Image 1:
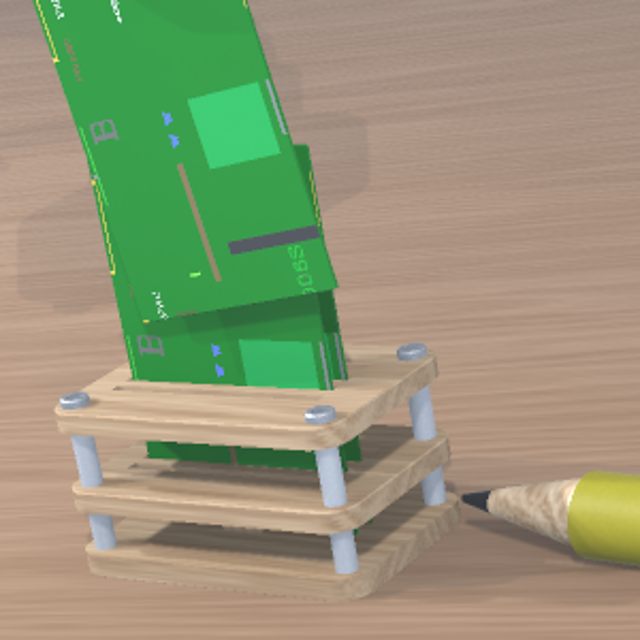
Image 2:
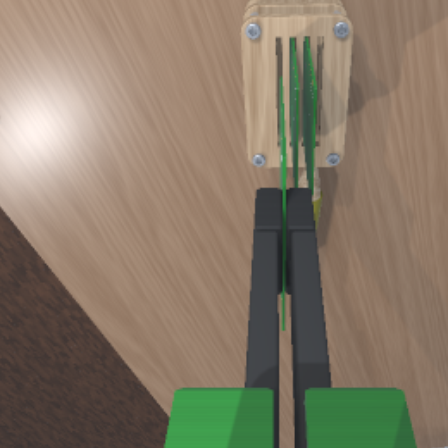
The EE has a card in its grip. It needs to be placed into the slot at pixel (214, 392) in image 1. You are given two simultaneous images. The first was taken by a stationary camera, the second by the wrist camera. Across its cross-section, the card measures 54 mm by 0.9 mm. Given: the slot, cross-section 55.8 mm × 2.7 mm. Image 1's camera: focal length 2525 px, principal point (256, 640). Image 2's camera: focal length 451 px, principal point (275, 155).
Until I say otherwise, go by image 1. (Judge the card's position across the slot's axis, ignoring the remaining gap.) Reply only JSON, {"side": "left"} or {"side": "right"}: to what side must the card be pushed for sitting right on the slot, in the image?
{"side": "left"}
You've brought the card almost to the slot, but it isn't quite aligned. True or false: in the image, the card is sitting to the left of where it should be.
False
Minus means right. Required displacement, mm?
8.5 mm
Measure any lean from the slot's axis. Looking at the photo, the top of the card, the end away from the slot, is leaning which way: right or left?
left
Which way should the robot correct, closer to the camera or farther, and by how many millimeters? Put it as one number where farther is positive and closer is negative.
+6.2 mm
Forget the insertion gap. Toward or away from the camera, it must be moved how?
Away from the camera
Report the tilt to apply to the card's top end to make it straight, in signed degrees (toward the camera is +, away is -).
+6°
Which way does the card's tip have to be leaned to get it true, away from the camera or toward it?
Away
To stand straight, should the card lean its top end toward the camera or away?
toward
